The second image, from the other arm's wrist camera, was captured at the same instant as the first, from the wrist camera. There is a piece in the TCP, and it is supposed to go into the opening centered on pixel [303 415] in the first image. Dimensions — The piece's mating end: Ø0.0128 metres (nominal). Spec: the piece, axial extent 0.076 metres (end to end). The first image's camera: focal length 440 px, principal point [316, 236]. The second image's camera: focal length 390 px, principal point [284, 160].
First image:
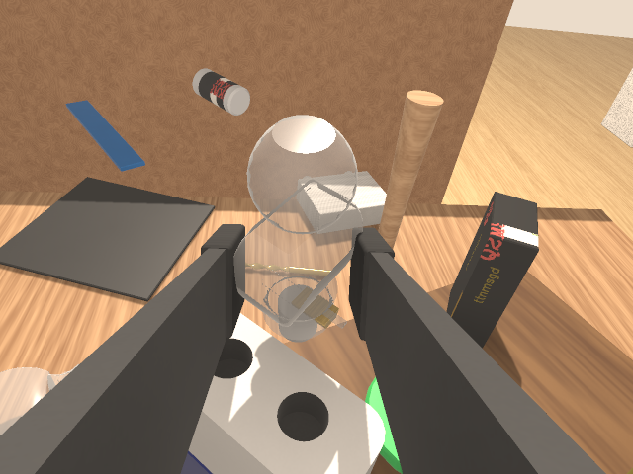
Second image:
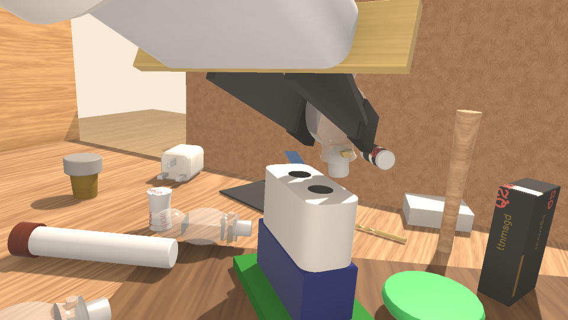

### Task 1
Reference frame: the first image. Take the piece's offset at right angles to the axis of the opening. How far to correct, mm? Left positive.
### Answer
-6 mm
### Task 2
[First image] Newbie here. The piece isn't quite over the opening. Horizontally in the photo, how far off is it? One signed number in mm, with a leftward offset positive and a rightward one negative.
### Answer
+6 mm
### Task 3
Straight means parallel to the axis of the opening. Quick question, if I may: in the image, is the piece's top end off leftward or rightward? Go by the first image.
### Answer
It is off 3° leftward.
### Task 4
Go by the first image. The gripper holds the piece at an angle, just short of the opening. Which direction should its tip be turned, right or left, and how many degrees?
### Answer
Left, 3 degrees
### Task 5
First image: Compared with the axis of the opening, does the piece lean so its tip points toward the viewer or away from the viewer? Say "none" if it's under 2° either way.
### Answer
away
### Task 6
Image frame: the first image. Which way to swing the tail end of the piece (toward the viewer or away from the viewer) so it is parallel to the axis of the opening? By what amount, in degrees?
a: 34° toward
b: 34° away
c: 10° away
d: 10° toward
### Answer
c
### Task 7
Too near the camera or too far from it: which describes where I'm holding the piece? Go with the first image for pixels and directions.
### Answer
Too far from it.
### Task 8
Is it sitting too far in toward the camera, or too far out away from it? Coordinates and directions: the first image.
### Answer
Too far out away from it
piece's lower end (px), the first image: [298, 325]
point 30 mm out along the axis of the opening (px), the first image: [314, 351]
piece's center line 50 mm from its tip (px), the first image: [301, 222]
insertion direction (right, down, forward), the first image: [-0.11, 0.76, 0.64]
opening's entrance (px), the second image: [320, 189]
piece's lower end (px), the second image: [338, 173]
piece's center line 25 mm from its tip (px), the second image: [337, 135]
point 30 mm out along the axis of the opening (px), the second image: [325, 136]
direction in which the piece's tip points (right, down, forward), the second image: [0.08, 0.93, 0.36]
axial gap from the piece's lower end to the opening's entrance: 2 mm
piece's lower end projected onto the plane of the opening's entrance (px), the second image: [338, 176]
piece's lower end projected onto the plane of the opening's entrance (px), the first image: [297, 328]
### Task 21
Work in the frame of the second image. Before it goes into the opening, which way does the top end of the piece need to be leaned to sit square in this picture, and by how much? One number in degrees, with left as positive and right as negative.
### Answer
-7°
